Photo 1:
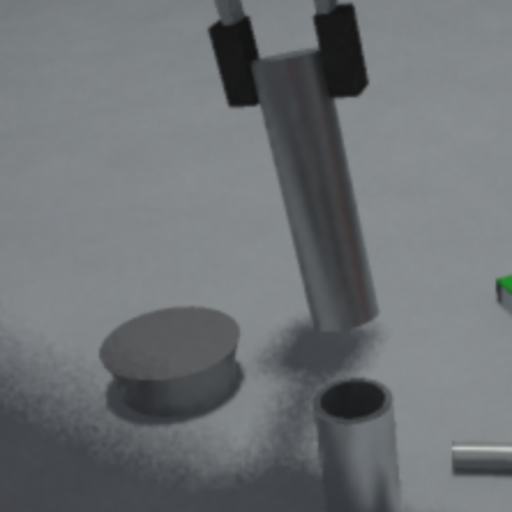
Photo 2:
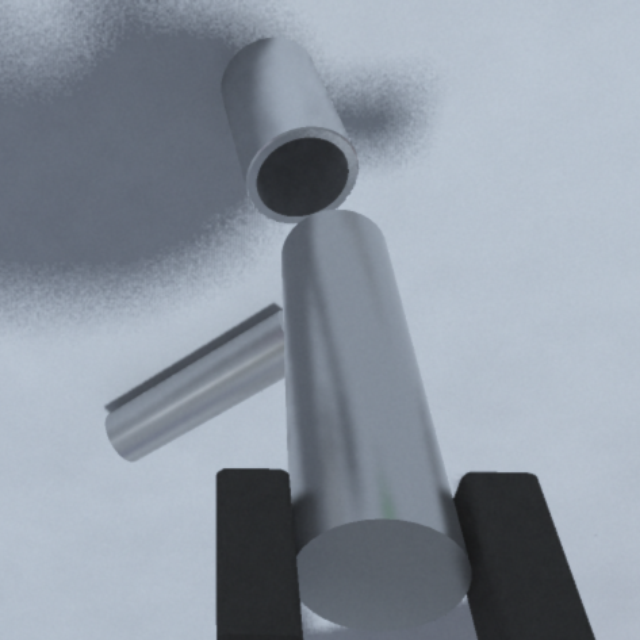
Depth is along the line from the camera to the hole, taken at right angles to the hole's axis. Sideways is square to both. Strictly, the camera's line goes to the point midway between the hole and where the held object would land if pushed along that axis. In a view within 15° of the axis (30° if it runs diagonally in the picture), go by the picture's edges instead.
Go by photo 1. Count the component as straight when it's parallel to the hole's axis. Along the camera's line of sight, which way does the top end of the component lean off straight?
Away from the camera

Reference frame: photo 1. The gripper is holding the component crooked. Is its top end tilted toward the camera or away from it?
away

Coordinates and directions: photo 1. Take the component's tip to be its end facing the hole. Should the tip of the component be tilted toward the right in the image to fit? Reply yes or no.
no

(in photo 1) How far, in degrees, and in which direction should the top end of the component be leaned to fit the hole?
6° to the right

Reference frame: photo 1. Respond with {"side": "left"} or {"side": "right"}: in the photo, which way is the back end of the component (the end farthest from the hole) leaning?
{"side": "left"}
